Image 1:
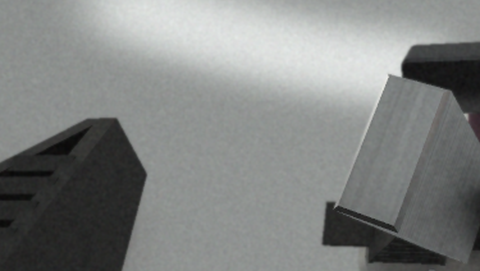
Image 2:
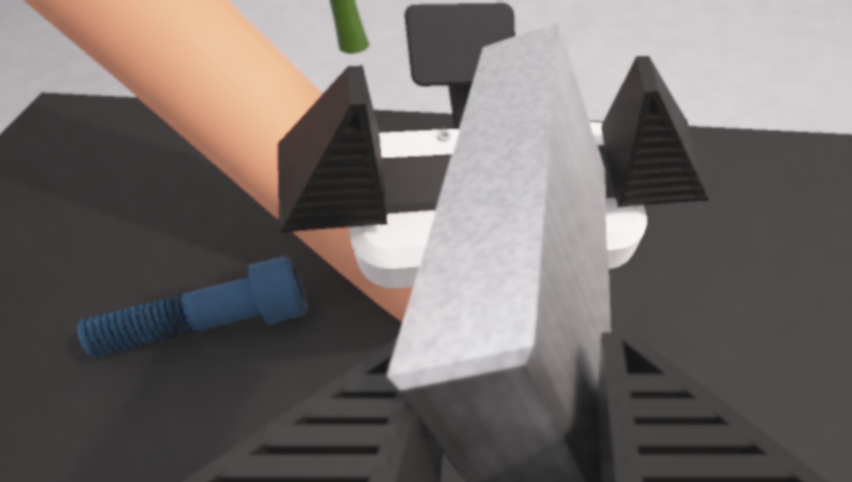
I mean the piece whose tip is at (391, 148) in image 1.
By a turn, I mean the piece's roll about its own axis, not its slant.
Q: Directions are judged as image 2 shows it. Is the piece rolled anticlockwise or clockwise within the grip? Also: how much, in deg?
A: Anticlockwise, 18°

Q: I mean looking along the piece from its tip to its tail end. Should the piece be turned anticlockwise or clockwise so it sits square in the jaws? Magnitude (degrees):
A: Anticlockwise, 18°

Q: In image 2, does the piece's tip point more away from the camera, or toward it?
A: Away

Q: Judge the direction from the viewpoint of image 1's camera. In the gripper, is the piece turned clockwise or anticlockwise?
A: Clockwise
